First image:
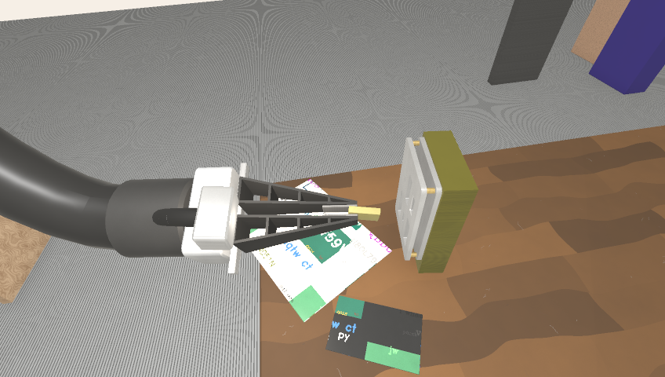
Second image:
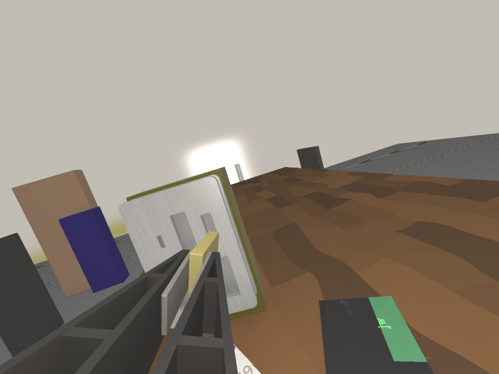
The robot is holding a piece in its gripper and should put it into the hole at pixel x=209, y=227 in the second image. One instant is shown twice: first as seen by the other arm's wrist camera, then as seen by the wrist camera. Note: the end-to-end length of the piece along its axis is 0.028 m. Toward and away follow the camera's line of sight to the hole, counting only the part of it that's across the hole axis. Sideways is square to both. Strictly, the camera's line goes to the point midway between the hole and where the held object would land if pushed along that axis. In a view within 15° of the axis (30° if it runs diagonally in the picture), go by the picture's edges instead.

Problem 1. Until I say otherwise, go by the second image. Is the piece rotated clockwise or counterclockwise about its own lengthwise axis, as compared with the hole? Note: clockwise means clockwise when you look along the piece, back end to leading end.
clockwise
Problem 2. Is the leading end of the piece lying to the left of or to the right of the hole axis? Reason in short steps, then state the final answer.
Leading end at (213, 247), hole at (209, 227)
Gap along the axis ≈ 31.1 mm
Pushed straight in, it lands at (220, 227)
Its miss has a component of 10.4 px right
Scale that way ≈ 1.36 px/mm
Offset = 10.4 / 1.36 = 7.6 mm
Answer: right
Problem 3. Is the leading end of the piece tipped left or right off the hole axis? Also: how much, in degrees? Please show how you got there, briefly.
Leading end at (213, 247)
20 mm back along its center line: (201, 264)
If it were straight, that would be at (205, 266)
The difference has a component of 4.3 px left
At about 2.04 px/mm, that's 4.3 / 2.04 = 2.1 mm
Its back end leans asin(2.1 / 20) = 6° that way, so its leading end points right
Answer: 6 degrees right
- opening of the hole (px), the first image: (412, 205)
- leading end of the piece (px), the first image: (379, 214)
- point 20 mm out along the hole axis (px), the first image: (390, 206)
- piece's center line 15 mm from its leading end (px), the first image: (362, 213)
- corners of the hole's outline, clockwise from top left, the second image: (200, 216), (209, 213), (218, 238), (209, 241)
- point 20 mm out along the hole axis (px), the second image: (203, 239)
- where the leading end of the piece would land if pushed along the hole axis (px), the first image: (413, 213)
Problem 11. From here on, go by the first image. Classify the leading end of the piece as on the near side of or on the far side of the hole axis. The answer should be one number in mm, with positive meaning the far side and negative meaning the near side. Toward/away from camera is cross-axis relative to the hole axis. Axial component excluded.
-3.3
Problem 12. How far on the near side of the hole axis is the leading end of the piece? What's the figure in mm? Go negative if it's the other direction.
3.3
